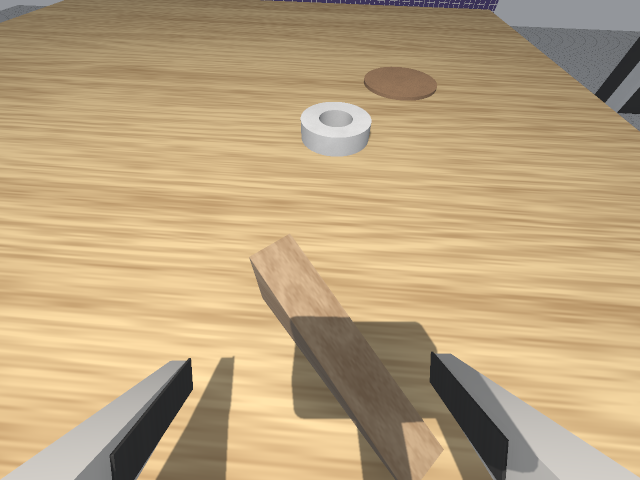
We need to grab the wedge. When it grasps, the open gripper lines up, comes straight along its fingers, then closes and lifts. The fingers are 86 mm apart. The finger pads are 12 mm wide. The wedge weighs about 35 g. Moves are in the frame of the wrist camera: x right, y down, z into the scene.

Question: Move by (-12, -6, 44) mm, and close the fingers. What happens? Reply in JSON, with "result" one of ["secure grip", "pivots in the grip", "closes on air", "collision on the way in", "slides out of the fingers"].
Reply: {"result": "secure grip"}

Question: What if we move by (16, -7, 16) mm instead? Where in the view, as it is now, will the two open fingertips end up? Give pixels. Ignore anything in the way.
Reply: (248, 338) and (451, 333)

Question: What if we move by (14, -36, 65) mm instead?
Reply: (266, 260) and (409, 258)
